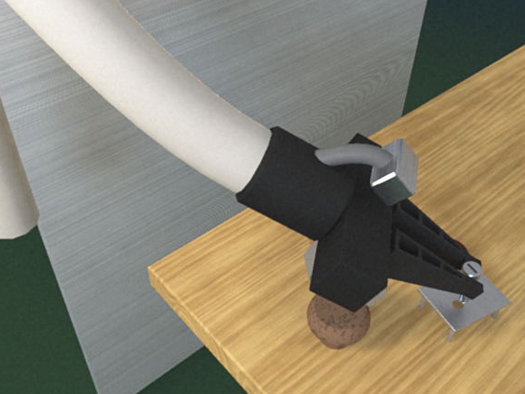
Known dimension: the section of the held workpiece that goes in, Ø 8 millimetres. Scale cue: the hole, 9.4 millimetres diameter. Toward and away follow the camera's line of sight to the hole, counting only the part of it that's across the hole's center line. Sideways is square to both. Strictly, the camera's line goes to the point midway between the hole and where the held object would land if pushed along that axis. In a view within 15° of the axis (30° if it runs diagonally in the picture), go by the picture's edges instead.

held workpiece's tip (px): [464, 299]
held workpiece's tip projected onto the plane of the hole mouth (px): [461, 304]
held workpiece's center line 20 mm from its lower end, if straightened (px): [470, 284]
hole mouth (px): [458, 304]
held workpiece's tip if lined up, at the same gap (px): [460, 298]
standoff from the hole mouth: 7.8 mm
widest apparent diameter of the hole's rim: 12 px
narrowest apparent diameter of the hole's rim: 9 px
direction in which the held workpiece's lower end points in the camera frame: [0.08, 0.70, 0.71]

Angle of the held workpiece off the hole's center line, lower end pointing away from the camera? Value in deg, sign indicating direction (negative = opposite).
4

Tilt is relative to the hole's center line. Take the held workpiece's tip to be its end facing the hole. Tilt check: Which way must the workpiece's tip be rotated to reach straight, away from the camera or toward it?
The tip must be rotated 4° toward the camera.
